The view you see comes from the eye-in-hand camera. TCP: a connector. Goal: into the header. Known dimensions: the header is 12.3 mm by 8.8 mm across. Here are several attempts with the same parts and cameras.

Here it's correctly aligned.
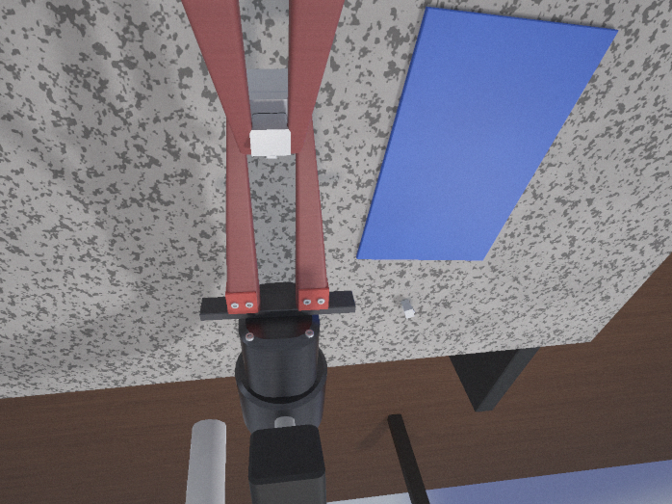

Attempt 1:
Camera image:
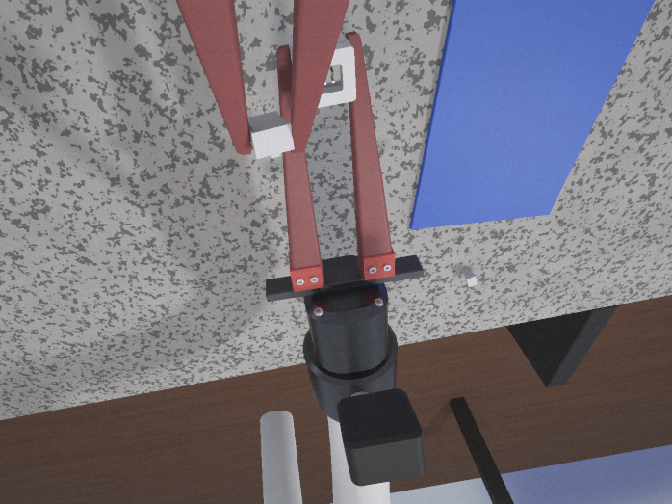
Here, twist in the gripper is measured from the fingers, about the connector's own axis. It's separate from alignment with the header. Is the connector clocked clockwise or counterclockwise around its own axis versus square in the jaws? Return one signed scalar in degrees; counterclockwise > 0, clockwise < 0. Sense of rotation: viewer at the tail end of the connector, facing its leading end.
8

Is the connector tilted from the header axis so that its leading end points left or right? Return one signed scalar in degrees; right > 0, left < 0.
-13

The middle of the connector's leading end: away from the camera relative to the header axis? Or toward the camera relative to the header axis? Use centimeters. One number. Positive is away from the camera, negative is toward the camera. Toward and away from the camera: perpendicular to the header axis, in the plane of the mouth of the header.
0.86

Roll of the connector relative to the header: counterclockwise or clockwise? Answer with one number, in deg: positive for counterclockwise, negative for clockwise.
-2

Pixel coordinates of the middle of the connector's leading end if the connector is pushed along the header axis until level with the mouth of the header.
(263, 119)

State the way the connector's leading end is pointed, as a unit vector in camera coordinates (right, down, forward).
[-0.29, -0.64, 0.71]

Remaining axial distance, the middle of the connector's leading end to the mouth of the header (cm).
0.59 cm

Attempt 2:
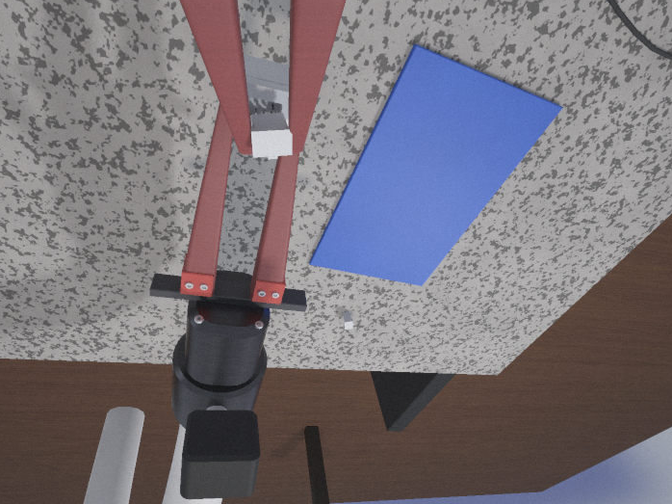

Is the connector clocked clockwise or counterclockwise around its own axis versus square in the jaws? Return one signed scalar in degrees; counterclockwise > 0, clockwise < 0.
0

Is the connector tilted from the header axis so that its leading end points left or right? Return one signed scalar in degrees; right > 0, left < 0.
-5

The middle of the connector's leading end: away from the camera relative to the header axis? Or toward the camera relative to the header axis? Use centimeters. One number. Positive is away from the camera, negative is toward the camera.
0.16

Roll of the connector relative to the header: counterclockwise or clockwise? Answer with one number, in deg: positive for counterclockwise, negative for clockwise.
13

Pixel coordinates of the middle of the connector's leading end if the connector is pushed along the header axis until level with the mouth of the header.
(267, 117)

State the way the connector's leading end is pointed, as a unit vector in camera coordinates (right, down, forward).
[-0.15, -0.70, 0.70]

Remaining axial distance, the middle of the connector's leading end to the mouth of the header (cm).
0.78 cm

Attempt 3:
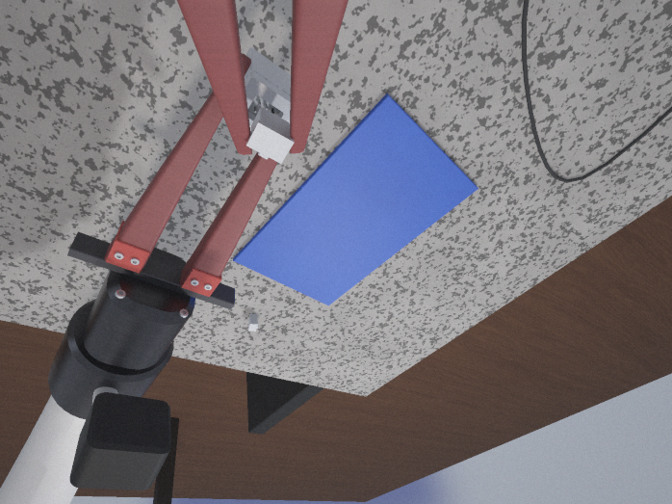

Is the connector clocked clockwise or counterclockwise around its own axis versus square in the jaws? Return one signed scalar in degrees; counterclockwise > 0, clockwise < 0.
-31

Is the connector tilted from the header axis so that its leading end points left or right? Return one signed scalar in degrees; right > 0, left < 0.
3

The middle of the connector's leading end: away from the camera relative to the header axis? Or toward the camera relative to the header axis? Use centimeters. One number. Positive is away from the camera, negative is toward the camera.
0.07

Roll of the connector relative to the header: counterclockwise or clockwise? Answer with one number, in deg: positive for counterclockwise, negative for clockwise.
4

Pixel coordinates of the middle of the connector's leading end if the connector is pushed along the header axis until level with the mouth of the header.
(269, 115)

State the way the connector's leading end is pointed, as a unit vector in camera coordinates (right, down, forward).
[-0.05, -0.71, 0.70]

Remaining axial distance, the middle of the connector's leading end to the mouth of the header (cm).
0.81 cm

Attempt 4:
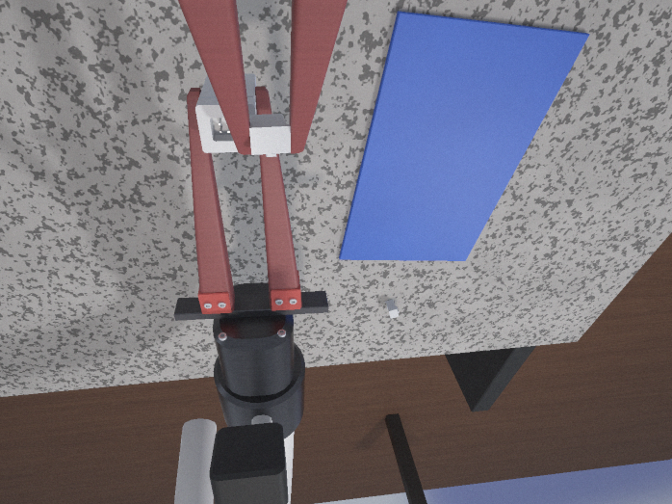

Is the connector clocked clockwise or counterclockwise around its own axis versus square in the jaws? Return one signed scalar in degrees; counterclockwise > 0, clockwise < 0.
0

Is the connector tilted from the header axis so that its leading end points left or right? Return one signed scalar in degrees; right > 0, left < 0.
-3

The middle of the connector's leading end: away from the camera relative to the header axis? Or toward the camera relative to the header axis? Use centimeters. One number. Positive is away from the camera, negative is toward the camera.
-0.43

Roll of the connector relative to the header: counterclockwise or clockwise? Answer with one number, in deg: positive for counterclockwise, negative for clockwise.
0

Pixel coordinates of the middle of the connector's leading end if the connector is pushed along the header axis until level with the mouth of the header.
(267, 122)

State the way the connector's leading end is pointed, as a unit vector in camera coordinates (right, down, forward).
[-0.14, -0.63, 0.76]

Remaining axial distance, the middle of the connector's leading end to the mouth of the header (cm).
0.30 cm

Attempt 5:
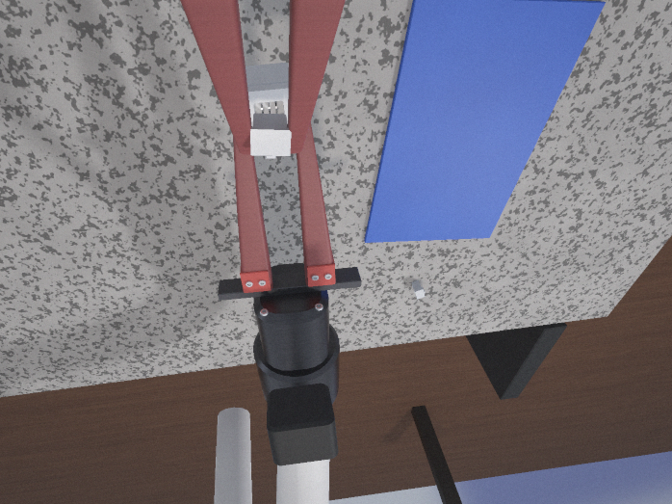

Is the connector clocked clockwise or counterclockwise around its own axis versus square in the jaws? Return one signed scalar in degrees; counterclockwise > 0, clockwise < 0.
-3

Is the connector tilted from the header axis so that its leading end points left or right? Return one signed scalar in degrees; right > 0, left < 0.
0

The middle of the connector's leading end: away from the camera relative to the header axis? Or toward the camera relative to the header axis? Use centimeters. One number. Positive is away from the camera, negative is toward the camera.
-0.34

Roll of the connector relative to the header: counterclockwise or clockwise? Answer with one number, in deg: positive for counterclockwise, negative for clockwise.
-7

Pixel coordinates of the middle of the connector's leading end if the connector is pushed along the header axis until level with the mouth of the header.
(268, 104)

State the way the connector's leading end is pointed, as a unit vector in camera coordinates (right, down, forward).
[-0.07, -0.69, 0.72]

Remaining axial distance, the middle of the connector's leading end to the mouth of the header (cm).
2.17 cm

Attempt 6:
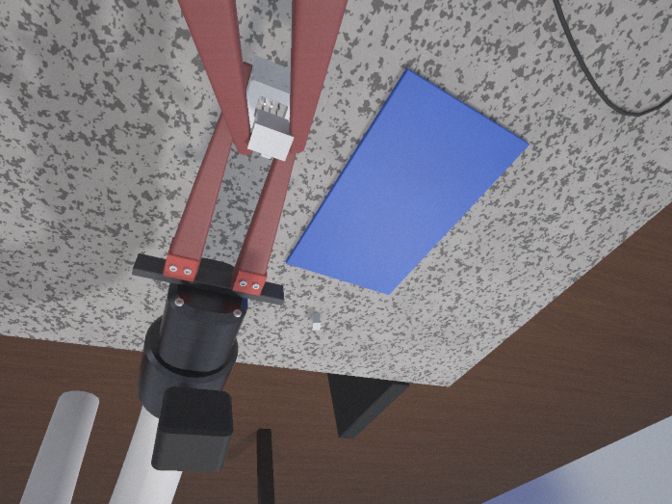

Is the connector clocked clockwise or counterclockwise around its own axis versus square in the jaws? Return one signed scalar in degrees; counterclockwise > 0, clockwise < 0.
-21

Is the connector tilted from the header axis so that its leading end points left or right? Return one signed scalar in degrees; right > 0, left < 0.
0

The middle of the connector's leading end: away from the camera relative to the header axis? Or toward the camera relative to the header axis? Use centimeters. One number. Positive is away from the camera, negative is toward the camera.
-0.17

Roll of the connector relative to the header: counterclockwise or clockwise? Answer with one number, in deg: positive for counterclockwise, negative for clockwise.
0

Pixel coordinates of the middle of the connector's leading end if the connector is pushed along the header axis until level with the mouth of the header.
(269, 107)

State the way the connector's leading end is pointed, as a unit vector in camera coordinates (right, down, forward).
[-0.06, -0.69, 0.73]

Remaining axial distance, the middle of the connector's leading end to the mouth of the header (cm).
1.85 cm

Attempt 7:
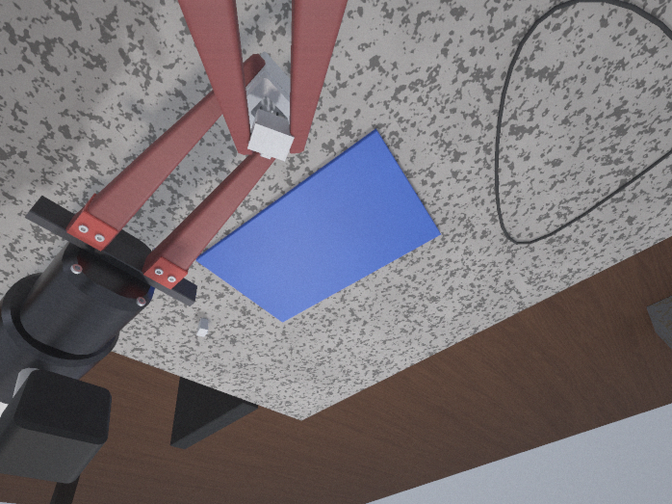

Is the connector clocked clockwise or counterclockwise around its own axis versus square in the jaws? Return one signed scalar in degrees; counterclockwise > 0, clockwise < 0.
-22

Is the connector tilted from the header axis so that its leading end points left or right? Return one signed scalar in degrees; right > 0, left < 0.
0

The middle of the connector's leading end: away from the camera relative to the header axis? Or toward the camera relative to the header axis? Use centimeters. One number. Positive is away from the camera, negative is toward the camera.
0.00

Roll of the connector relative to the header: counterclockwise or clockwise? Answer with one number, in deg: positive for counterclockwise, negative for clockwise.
25

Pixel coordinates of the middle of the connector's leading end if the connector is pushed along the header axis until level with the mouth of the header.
(269, 116)

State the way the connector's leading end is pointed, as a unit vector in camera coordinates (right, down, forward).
[-0.07, -0.69, 0.72]

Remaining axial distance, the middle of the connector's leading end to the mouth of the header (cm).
0.90 cm
